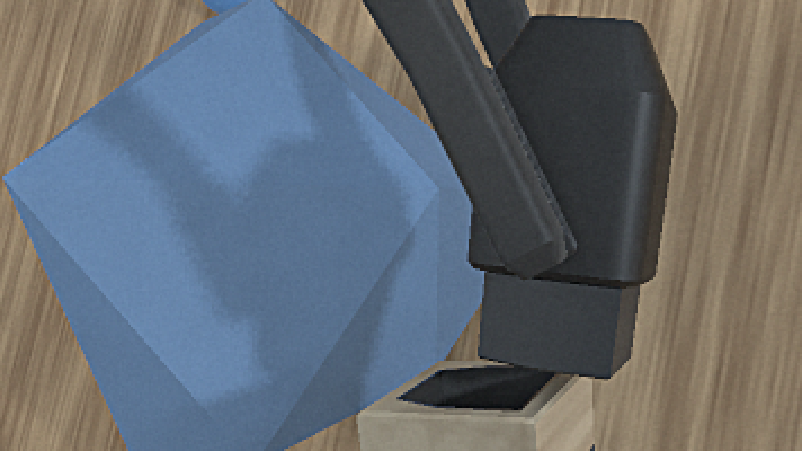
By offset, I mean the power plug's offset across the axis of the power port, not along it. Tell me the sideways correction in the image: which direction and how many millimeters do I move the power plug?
Left, 8 mm

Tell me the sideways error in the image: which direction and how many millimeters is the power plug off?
Right, 8 mm

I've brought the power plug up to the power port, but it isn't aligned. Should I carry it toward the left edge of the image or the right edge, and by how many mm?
The left edge, 8 mm

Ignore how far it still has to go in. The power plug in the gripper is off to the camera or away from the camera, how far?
To the camera, 3 mm.

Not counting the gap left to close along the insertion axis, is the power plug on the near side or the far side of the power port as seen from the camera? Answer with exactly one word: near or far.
near

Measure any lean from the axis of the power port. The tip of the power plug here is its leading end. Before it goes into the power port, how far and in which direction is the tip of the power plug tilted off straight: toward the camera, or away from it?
5° toward the camera

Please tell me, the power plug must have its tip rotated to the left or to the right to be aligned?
To the right.

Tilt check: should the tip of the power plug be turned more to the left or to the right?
right
